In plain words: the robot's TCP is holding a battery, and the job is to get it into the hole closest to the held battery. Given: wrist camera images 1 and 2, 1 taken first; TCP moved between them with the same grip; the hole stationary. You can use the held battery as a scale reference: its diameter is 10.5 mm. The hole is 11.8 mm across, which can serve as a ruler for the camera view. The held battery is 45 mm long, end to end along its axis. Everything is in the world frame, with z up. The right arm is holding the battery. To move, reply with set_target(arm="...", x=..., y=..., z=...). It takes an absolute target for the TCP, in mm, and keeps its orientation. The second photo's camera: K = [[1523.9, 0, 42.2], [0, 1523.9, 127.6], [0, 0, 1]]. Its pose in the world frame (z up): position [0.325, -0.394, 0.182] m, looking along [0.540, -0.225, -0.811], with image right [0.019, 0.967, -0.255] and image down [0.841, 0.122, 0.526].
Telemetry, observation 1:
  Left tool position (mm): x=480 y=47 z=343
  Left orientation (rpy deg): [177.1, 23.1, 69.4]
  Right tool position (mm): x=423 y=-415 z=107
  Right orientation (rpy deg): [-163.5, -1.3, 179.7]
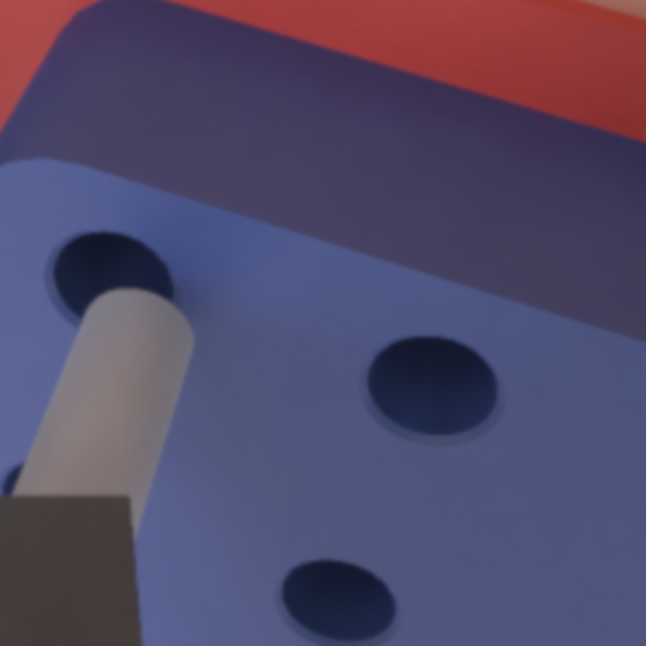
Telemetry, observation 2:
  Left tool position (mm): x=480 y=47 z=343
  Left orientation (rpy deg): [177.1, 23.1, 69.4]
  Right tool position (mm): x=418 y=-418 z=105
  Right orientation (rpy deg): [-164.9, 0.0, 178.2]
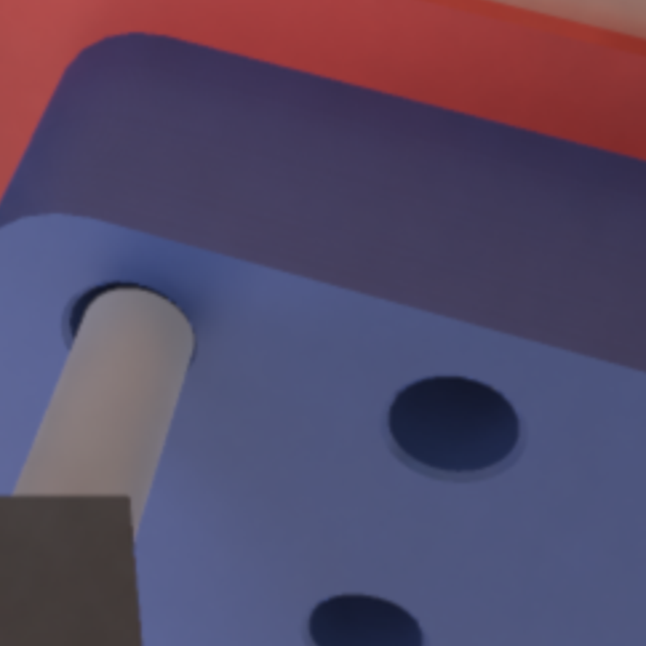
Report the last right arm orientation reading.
[-164.9, 0.0, 178.2]

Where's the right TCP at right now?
x=418 y=-418 z=105

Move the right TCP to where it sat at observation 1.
set_target(arm="right", x=423, y=-415, z=107)

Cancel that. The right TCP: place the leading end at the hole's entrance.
set_target(arm="right", x=420, y=-419, z=104)
